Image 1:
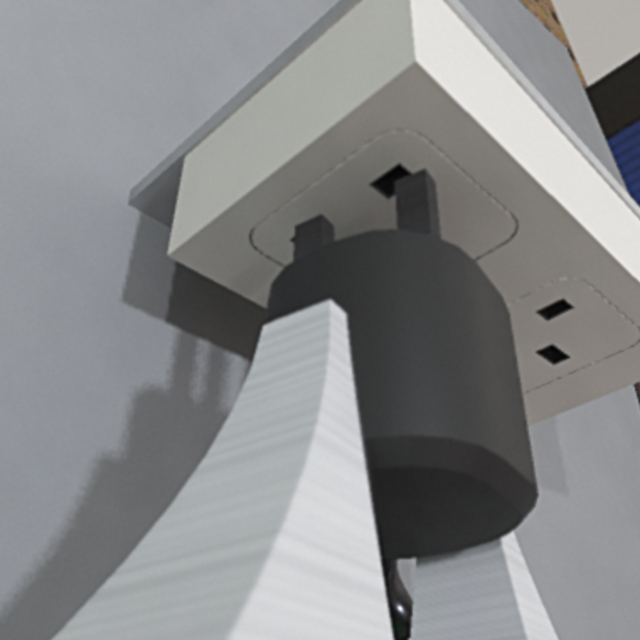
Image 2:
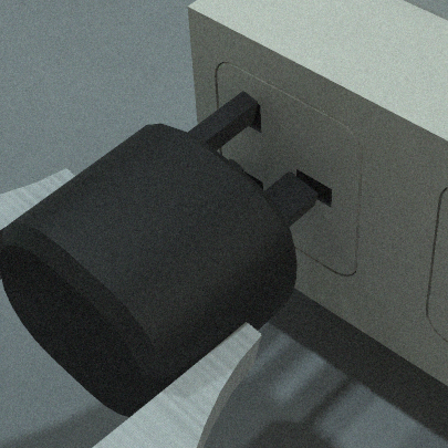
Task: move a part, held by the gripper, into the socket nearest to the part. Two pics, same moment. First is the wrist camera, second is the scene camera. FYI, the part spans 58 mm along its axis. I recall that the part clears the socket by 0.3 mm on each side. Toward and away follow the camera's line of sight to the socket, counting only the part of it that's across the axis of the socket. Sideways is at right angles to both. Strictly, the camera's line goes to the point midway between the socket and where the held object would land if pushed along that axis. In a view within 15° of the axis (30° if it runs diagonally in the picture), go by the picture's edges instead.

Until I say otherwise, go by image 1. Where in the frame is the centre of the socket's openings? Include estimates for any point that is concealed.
(384, 234)
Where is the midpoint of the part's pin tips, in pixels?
(389, 231)
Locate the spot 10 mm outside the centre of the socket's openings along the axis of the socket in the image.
(386, 273)
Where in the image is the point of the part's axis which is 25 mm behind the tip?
(393, 337)
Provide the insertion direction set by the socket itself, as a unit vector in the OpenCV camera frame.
[-0.07, -0.83, 0.56]
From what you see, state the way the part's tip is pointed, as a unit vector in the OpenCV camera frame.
[-0.07, -0.83, 0.56]
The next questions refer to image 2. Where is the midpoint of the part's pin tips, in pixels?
(276, 165)
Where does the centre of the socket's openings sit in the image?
(286, 172)
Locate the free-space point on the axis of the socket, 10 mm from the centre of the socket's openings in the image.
(255, 198)
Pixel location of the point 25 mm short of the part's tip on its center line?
(194, 232)
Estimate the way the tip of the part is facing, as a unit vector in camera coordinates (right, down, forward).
[0.67, -0.55, 0.50]
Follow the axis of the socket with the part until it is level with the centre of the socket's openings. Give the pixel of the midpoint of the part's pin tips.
(281, 161)
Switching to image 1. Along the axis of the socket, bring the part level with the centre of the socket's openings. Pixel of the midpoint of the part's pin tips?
(388, 226)
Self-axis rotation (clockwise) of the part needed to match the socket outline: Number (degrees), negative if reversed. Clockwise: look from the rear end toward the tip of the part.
-12
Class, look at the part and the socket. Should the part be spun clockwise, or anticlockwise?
anticlockwise
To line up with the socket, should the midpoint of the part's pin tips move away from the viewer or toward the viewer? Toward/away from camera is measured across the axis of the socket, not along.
Away
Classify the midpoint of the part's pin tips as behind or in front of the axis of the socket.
In front
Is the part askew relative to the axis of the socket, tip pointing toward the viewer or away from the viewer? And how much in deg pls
0°
